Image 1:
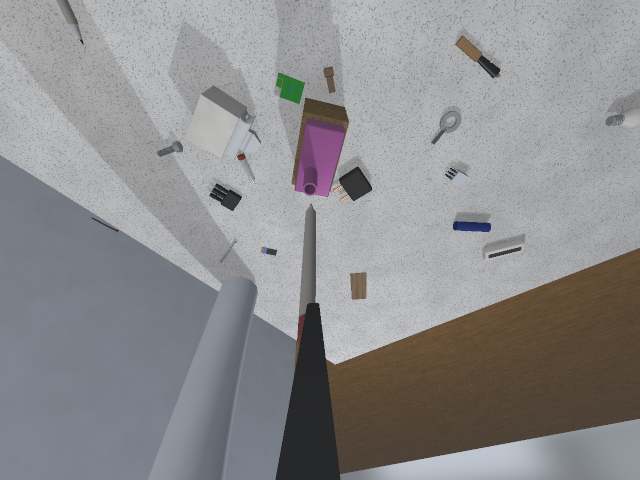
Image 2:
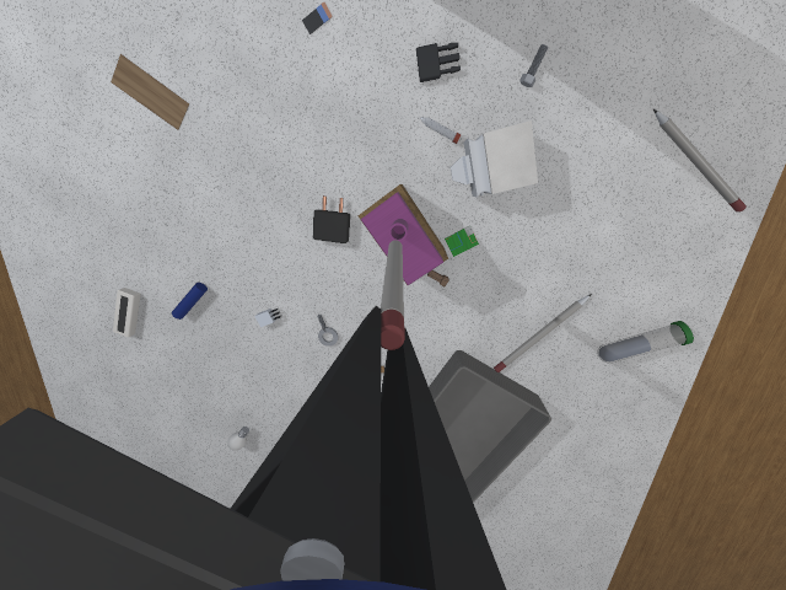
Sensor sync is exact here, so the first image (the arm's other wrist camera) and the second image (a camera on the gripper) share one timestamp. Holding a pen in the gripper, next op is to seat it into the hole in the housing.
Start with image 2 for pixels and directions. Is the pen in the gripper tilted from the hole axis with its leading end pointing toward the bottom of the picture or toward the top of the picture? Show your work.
Leading end at (395, 241)
50 mm back along its center line: (394, 259)
If it were straight, that would be at (390, 255)
The difference has a component of 4.5 px toward the bottom of the picture
At about 1.7 px/mm, that's 4.5 / 1.7 = 2.6 mm
Its rear end leans asin(2.6 / 50) = 3° that way, so its leading end points toward the top of the picture
So: up
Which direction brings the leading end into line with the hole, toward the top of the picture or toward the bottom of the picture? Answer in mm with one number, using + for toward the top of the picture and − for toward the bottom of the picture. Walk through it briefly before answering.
Leading end at (395, 241), hole at (398, 232)
Gap along the axis ≈ 30.0 mm
Pushed straight in, it lands at (398, 235)
Its miss has a component of 3.0 px toward the bottom of the picture
Scale that way ≈ 1.26 px/mm
Offset = 3.0 / 1.26 = 2.4 mm
So: 2.4
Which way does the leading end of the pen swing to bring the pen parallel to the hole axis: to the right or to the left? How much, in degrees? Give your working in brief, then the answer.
Leading end at (395, 241)
50 mm back along its center line: (394, 259)
If it were straight, that would be at (390, 255)
The difference has a component of 4.4 px to the right
At about 1.71 px/mm, that's 4.4 / 1.71 = 2.6 mm
Its rear end leans asin(2.6 / 50) = 3° that way, so its leading end points to the left
So: 3 degrees right
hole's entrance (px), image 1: (310, 189)
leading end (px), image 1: (311, 203)
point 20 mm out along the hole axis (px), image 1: (309, 199)
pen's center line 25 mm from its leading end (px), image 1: (310, 217)
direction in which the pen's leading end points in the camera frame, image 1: [-0.01, -0.59, 0.81]
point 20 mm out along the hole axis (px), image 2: (396, 236)
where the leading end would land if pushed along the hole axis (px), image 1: (311, 187)
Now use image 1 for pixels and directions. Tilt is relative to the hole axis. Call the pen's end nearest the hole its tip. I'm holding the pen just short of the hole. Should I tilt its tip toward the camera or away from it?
Toward the camera.
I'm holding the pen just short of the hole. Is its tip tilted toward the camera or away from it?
Away from the camera.
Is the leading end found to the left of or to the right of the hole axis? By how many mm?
1.6 mm right
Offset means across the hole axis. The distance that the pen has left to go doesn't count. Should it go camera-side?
No.
